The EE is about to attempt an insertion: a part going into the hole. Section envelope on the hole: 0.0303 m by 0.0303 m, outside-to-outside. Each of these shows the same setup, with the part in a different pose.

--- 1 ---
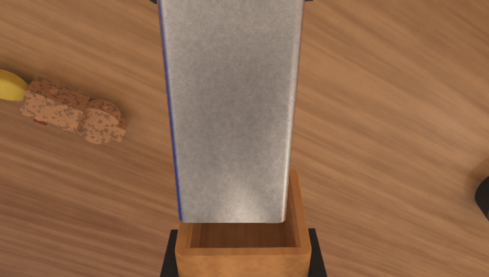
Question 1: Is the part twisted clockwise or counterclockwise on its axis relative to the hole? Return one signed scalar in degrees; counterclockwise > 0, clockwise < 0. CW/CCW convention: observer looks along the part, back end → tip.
0
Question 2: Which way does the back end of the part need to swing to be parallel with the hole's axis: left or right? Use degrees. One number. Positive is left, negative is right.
1
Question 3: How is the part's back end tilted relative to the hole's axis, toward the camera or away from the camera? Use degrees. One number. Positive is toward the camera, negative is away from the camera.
-3
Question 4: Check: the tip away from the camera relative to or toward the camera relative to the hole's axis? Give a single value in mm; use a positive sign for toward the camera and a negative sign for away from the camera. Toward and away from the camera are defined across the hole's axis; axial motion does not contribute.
-1
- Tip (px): (233, 188)
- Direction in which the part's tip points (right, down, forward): [-0.01, 0.85, 0.53]

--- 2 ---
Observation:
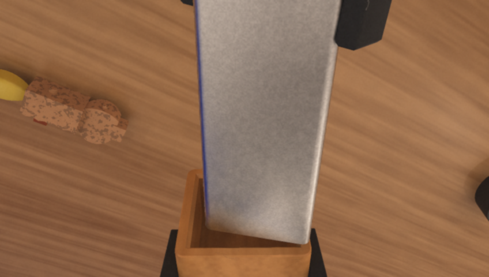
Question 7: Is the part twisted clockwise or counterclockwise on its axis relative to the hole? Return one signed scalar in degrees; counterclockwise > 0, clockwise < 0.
-12
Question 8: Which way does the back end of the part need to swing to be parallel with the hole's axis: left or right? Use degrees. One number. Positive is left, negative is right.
1
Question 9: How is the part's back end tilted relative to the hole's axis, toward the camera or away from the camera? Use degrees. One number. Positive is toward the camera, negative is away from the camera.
-1
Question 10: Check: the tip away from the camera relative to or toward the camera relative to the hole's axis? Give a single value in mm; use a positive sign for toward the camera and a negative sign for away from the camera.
0
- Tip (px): (263, 200)
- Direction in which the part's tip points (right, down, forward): [-0.01, 0.83, 0.56]

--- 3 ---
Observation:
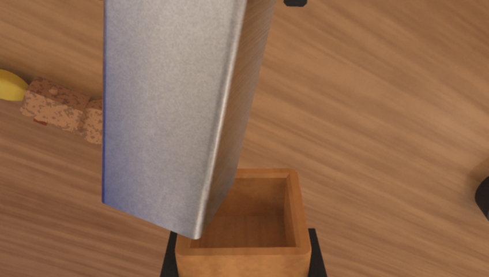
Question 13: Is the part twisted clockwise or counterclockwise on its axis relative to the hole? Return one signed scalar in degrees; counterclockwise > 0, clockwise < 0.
-19
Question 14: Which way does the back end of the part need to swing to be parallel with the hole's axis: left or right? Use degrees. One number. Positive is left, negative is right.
12
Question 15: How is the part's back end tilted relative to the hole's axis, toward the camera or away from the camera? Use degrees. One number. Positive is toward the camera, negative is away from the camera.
-1
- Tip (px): (172, 189)
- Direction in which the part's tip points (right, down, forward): [-0.19, 0.83, 0.53]

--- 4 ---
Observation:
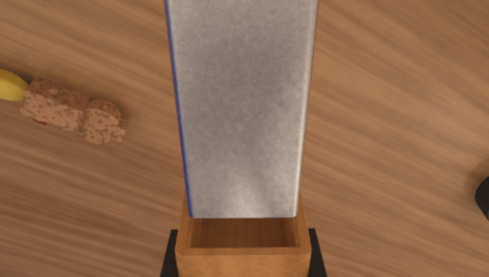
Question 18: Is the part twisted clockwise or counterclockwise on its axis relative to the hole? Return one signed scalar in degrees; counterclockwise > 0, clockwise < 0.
0
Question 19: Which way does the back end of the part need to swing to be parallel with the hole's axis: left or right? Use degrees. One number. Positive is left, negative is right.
0
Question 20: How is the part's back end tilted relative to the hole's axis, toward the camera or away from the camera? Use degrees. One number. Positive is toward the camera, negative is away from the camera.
0
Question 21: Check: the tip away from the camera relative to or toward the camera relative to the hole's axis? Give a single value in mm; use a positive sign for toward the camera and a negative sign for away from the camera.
0
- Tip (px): (242, 181)
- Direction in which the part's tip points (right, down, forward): [0.00, 0.82, 0.57]

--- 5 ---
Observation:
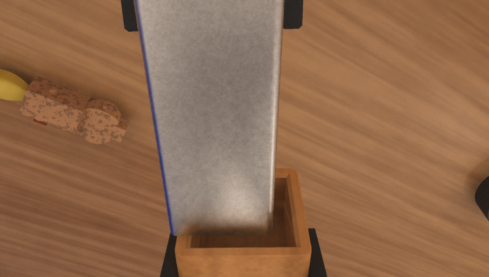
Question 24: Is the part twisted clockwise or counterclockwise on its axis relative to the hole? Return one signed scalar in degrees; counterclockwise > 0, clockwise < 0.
0
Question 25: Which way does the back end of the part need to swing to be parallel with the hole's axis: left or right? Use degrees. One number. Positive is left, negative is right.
0
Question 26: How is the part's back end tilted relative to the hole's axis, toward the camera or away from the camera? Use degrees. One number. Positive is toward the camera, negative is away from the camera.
0
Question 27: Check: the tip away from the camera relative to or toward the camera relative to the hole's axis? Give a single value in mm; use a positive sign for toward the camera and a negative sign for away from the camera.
-3
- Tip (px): (222, 199)
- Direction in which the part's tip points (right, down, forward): [0.00, 0.82, 0.57]

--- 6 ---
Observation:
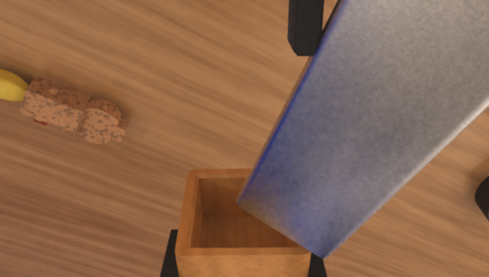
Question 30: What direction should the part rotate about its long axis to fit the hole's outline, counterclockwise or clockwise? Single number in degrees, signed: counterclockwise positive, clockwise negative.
26
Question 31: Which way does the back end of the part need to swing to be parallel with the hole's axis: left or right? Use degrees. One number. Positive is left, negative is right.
17
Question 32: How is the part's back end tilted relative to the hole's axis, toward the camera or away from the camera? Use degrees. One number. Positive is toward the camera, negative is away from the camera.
14
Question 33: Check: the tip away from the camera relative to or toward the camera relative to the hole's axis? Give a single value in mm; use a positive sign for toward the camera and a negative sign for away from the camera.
1
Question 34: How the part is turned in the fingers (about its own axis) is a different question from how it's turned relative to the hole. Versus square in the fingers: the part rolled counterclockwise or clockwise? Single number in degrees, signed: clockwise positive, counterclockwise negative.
28
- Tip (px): (298, 194)
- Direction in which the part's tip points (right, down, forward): [-0.27, 0.62, 0.74]

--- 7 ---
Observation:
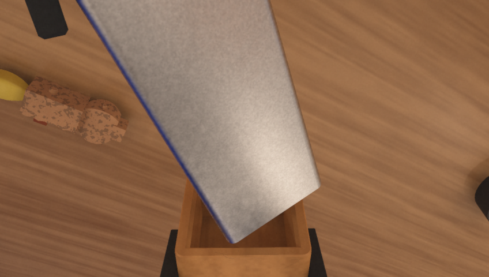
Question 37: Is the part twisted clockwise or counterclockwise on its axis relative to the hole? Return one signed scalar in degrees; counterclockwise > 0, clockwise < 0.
27
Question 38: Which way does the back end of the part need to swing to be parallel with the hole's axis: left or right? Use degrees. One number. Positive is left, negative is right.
-17
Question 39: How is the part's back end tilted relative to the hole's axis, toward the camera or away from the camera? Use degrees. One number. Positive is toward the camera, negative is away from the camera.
9
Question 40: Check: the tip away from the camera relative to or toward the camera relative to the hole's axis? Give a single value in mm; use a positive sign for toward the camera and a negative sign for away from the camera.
3
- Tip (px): (252, 181)
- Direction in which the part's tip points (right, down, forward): [0.30, 0.69, 0.66]
